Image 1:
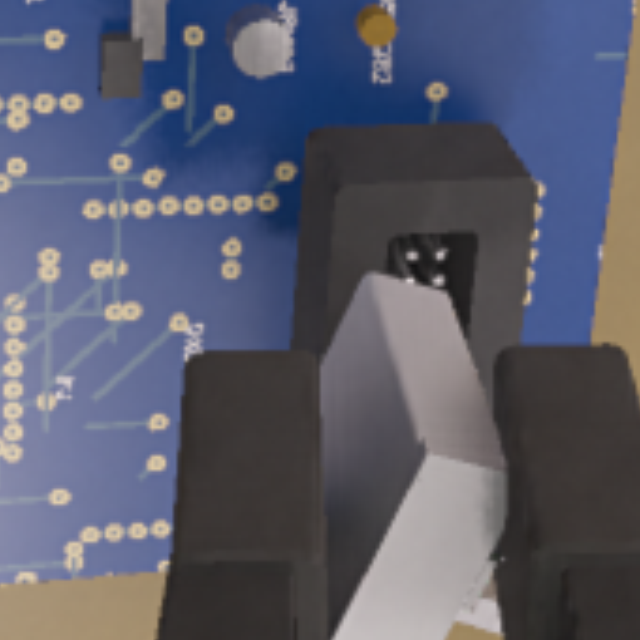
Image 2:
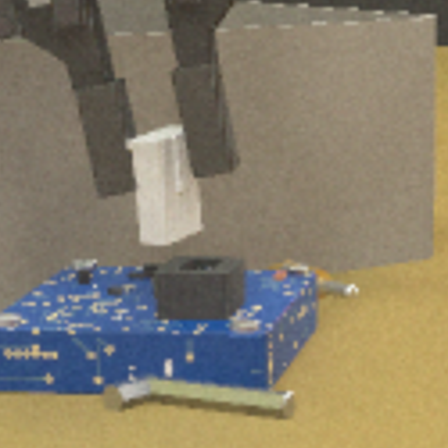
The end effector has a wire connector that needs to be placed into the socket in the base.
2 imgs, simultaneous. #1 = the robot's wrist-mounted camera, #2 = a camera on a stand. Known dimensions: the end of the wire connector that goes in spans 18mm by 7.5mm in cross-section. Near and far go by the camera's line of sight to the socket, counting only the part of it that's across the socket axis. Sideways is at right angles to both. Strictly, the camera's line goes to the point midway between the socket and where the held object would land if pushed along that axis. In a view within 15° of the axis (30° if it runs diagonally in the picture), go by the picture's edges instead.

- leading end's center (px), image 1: (364, 370)
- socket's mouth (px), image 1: (424, 329)
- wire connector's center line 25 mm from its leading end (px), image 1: (423, 571)
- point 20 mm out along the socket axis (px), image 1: (494, 460)
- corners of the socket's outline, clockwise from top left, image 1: (388, 235), (479, 230), (459, 419), (371, 425)
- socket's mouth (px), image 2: (200, 264)
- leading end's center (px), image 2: (171, 237)
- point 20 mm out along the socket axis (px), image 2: (199, 182)
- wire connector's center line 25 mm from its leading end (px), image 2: (161, 134)
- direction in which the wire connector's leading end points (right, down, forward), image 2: [0.06, 0.96, 0.28]
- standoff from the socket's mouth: 6 mm
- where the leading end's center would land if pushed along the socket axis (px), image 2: (172, 264)
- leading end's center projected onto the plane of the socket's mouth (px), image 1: (345, 330)

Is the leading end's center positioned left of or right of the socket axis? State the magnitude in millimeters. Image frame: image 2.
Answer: left, 7 mm

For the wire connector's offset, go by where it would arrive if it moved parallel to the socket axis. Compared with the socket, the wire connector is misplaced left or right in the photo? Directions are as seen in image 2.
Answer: Left

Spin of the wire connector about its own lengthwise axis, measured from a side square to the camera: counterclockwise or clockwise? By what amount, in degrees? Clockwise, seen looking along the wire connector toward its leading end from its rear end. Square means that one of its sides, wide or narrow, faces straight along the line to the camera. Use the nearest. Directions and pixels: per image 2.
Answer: clockwise, 29 deg

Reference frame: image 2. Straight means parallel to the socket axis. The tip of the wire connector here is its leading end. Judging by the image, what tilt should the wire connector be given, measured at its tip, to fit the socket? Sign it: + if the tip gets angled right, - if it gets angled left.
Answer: -5°

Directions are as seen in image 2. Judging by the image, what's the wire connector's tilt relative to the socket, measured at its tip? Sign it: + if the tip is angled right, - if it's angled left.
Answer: 5°

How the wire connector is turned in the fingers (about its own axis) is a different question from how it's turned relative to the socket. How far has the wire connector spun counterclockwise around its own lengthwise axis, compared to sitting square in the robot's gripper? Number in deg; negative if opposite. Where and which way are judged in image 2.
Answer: -23

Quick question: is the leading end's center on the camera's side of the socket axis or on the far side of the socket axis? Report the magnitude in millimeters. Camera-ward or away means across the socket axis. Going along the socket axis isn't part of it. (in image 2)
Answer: far side, 2 mm

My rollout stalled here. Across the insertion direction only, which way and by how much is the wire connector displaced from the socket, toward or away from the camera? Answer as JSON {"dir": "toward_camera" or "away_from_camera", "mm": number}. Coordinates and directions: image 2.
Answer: {"dir": "away_from_camera", "mm": 2}

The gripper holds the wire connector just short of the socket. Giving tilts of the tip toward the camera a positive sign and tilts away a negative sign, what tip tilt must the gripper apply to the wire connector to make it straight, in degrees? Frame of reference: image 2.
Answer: +3°

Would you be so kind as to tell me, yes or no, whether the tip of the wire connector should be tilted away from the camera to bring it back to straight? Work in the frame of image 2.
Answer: No

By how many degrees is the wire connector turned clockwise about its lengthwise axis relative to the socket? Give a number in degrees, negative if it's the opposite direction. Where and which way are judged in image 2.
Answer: +18

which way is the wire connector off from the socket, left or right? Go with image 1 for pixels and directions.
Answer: left

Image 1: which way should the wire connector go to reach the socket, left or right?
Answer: right
